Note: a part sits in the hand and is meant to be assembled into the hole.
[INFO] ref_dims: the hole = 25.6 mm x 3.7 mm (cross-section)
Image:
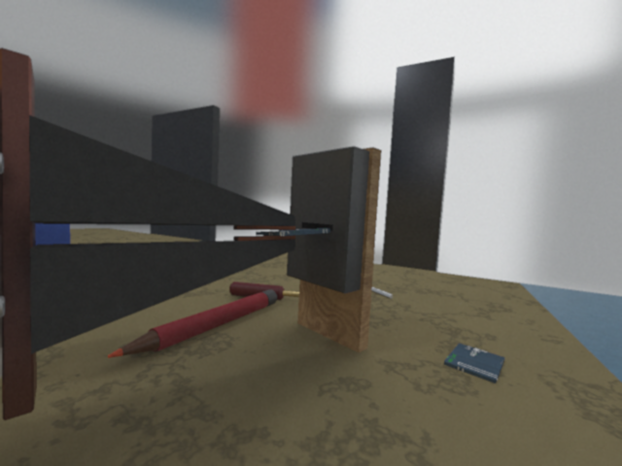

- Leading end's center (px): (315, 230)
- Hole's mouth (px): (316, 226)
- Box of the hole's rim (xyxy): [301, 221, 333, 231]
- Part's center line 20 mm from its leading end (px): (286, 232)
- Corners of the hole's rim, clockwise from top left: (301, 221), (333, 224), (332, 231), (301, 227)
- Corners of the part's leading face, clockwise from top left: (302, 229), (330, 228), (330, 232), (302, 232)
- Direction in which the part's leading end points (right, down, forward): [0.77, -0.05, 0.63]
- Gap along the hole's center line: 0.25 cm
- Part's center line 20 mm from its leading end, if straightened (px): (288, 230)
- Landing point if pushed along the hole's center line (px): (318, 230)
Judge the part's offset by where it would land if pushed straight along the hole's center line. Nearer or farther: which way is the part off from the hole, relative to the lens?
Nearer
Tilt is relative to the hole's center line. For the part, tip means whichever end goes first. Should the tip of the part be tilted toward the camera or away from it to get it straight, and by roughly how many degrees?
Away from the camera, 5°
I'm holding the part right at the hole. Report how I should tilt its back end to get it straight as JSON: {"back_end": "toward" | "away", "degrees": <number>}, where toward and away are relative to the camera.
{"back_end": "toward", "degrees": 5}
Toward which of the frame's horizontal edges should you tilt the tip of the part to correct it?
Toward the bottom edge
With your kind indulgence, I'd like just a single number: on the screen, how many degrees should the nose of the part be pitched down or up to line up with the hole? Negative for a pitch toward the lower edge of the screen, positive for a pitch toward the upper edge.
-3°
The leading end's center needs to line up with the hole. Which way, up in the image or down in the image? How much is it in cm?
0.24 cm up
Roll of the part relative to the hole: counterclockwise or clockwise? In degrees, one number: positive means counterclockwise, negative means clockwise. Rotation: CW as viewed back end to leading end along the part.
5
